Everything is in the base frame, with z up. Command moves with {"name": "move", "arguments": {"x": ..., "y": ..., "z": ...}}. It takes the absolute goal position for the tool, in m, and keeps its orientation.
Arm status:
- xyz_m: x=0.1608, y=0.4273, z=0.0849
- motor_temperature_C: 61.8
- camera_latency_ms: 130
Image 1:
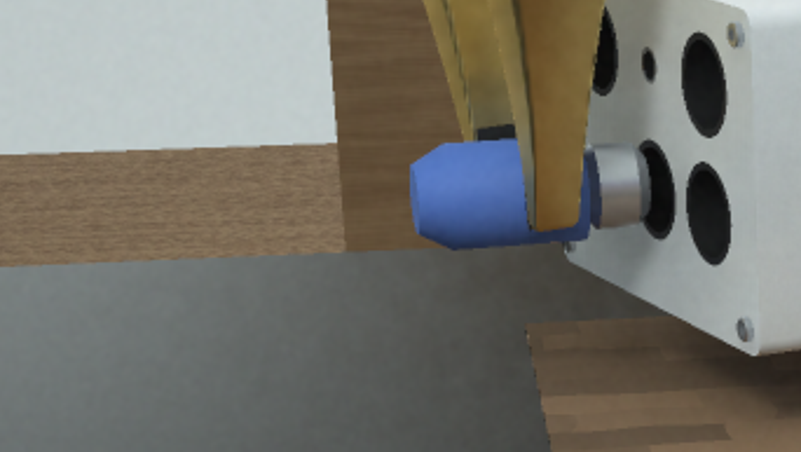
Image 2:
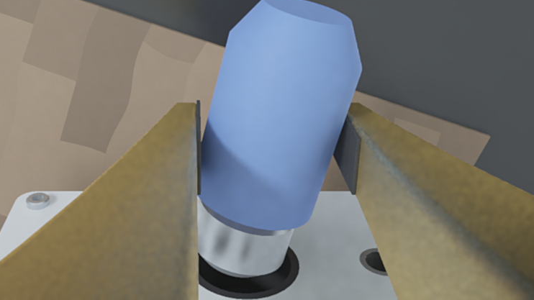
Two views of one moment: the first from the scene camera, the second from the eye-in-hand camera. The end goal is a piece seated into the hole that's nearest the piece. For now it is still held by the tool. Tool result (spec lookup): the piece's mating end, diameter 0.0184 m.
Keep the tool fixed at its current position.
{"name": "move", "arguments": {"x": 0.1608, "y": 0.4273, "z": 0.0849}}
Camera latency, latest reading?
130 ms
